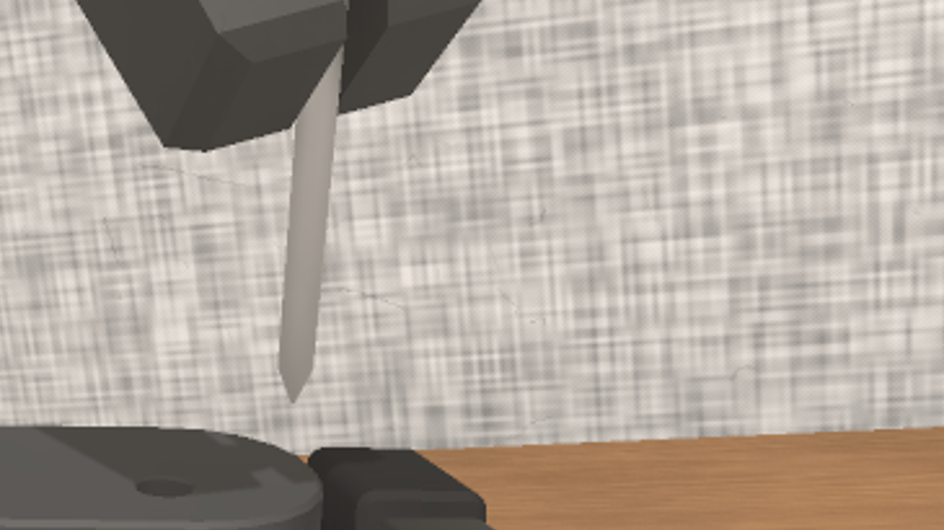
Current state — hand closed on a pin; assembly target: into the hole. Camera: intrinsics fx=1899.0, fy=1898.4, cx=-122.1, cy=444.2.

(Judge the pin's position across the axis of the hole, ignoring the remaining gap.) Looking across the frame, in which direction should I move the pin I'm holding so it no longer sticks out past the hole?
To the left.

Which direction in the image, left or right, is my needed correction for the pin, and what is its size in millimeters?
Left, 7.3 mm

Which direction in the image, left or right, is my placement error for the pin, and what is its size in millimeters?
Right, 7.3 mm

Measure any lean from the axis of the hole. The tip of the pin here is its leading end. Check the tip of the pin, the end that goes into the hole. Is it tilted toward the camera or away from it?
Away from it

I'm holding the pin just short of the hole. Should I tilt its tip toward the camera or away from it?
Toward the camera.

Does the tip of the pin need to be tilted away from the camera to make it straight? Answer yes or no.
no

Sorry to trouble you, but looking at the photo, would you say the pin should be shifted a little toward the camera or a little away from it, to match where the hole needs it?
toward
